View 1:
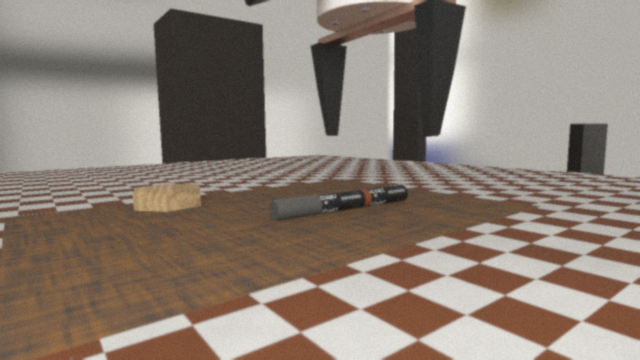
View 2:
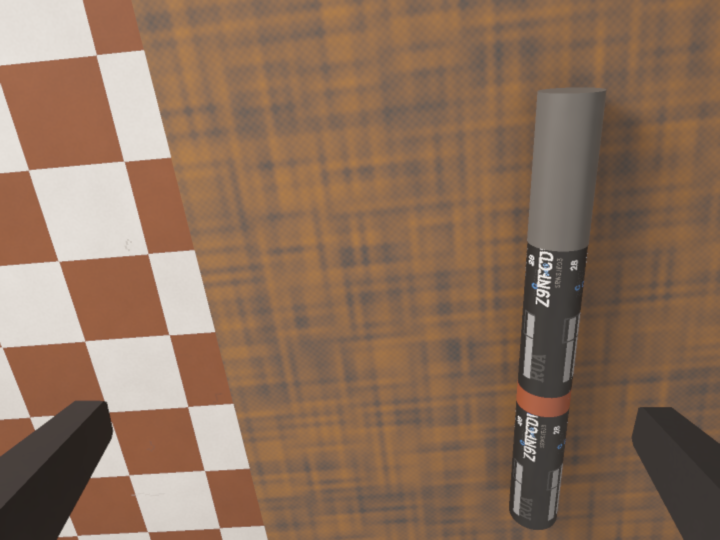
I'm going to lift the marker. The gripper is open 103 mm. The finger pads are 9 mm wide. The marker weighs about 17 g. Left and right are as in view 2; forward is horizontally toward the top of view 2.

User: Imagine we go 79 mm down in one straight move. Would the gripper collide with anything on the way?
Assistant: Yes
